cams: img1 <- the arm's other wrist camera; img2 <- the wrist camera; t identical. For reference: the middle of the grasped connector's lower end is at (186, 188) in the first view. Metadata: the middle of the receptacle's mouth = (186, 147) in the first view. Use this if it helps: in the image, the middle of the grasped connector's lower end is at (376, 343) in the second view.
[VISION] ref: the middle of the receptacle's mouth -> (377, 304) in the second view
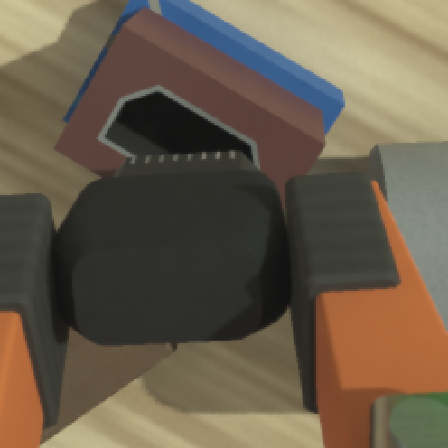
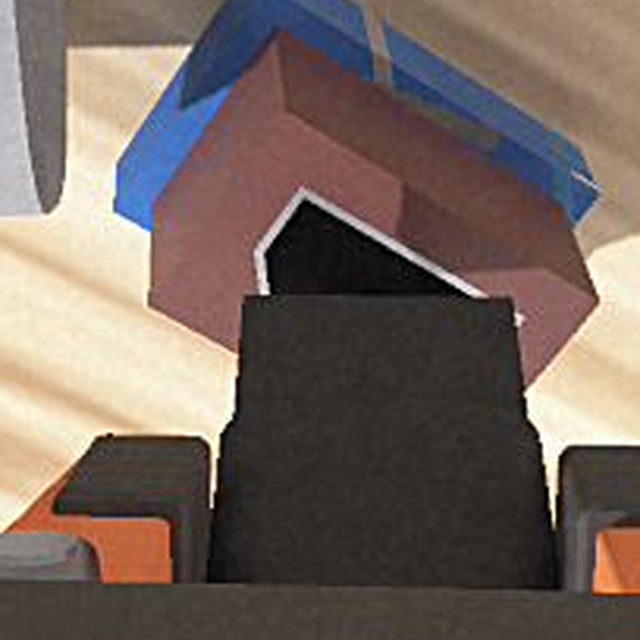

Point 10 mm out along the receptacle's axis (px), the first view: (177, 168)
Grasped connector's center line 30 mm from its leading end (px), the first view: (171, 268)
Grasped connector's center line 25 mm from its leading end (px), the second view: (381, 550)
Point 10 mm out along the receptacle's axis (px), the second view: (388, 365)
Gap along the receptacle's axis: 10.7 mm
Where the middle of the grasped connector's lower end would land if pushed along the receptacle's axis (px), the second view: (365, 279)
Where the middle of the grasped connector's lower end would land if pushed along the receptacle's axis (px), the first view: (195, 163)
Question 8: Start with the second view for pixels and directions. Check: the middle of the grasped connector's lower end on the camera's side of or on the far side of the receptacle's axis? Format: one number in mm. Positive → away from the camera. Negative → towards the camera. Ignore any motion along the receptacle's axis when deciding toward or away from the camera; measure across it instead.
-2.6
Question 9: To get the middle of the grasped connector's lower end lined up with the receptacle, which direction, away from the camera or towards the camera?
Away
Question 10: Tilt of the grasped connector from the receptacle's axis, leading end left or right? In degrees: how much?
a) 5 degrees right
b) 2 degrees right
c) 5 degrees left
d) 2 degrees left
a
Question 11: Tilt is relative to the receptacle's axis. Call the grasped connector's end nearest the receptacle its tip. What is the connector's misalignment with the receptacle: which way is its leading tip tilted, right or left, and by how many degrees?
Right, 5 degrees
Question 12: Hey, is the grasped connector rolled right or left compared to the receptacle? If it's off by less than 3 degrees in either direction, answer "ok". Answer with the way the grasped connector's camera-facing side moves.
Left
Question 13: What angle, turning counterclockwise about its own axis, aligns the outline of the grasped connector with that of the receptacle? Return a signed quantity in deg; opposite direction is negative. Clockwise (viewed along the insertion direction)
-34
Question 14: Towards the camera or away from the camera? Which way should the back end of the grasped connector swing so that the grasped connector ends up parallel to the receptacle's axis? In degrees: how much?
Towards, 3 degrees
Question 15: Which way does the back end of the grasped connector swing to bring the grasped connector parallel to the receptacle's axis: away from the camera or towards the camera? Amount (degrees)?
Towards, 3 degrees
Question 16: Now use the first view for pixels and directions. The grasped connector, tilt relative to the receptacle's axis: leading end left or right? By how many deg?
Left, 2 degrees
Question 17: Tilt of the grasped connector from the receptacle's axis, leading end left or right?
Left
